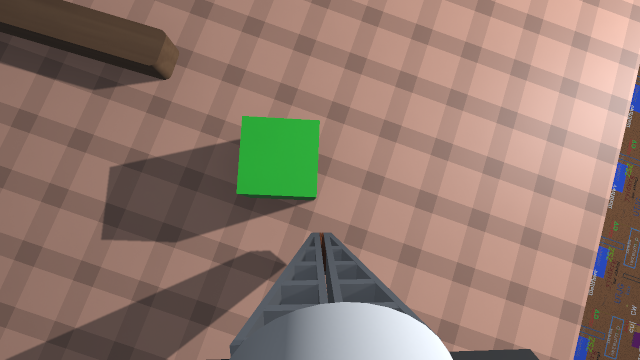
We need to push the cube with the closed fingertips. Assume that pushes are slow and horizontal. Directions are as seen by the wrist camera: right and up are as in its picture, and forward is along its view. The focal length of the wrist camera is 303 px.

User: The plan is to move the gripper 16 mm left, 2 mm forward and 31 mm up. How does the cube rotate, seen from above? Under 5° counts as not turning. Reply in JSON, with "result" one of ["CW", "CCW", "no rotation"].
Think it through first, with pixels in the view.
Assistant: The push goes from [321, 242] to [292, 188].
In the view, it goes mostly up.
The center of mass is at [281, 162].
The push's line passes through the center of mass.
Pushing up, through the center of mass, slides it with almost no turn.
Answer: {"result": "no rotation"}

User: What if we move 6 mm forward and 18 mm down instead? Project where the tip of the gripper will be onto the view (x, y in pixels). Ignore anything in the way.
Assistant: [321, 271]
